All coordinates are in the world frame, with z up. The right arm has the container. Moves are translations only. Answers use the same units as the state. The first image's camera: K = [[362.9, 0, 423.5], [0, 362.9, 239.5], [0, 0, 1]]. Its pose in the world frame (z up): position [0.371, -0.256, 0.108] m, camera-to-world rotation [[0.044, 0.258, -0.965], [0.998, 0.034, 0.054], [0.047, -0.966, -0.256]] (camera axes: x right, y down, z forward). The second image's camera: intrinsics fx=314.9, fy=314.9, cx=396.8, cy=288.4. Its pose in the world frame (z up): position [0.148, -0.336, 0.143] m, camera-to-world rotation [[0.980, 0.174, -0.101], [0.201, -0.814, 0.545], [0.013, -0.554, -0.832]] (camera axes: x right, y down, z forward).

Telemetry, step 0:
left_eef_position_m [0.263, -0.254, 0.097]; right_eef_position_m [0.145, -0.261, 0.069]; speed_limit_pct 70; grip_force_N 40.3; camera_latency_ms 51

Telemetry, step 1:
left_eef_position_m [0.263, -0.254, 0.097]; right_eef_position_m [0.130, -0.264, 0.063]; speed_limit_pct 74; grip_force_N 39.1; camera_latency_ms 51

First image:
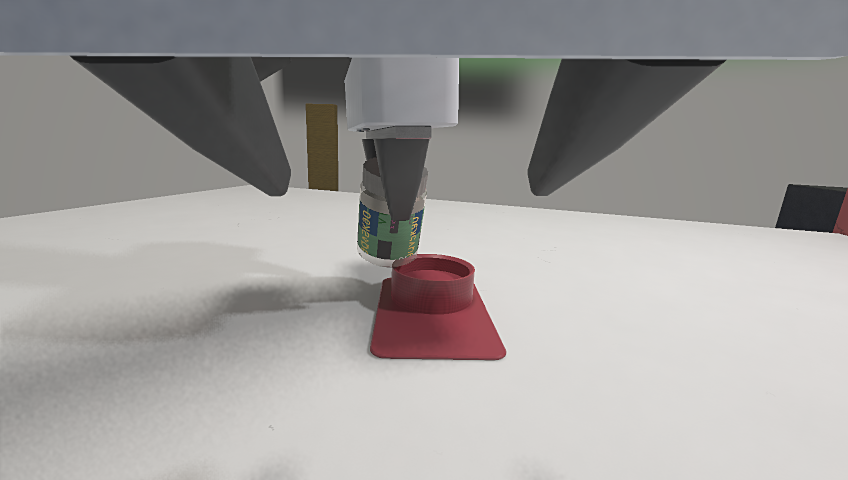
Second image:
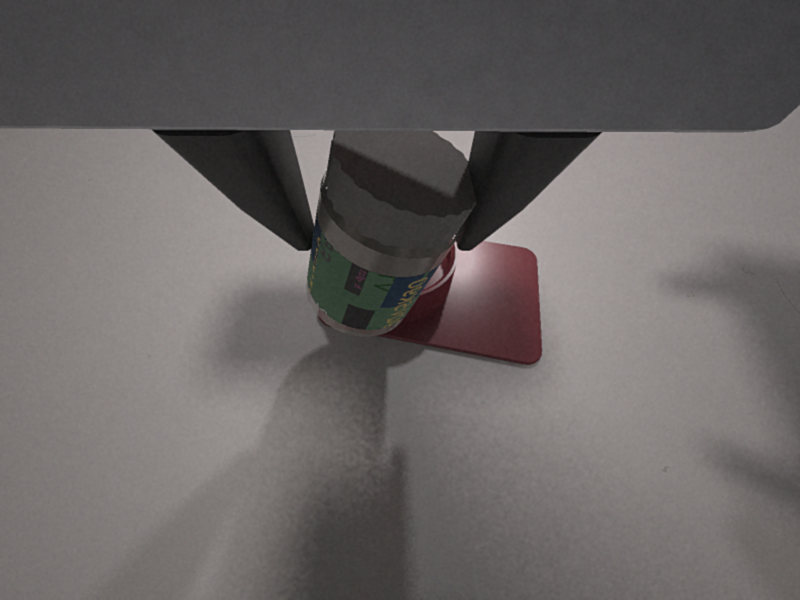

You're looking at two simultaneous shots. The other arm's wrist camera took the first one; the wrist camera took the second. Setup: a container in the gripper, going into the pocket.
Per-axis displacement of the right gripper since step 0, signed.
[-0.015, -0.003, -0.006]

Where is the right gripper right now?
[0.130, -0.264, 0.063]

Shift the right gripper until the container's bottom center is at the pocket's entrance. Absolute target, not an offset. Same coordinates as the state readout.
[0.141, -0.231, 0.056]

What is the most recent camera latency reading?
51 ms
